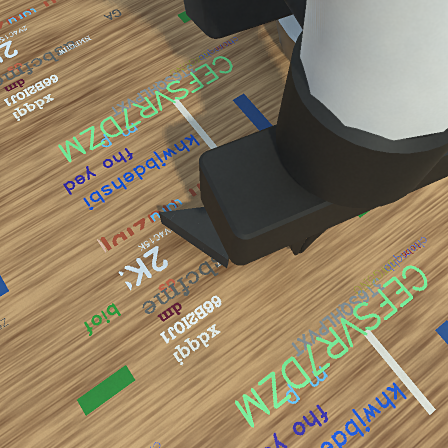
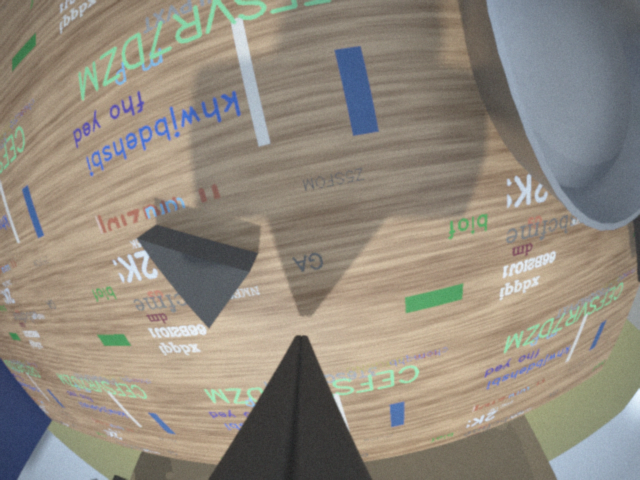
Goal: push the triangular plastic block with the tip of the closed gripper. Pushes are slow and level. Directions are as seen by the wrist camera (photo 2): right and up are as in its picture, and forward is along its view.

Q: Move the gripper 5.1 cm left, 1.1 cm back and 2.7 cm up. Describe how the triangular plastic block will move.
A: It slides, and turns clockwise by about 35° (seen from above).

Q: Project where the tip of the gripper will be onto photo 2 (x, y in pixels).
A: (194, 286)

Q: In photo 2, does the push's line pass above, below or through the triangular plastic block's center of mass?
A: Below it

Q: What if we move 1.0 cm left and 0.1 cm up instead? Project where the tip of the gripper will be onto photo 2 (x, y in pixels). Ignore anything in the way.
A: (281, 336)

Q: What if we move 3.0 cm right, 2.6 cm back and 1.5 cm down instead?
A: (367, 389)

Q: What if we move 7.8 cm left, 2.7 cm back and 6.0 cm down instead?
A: (160, 441)
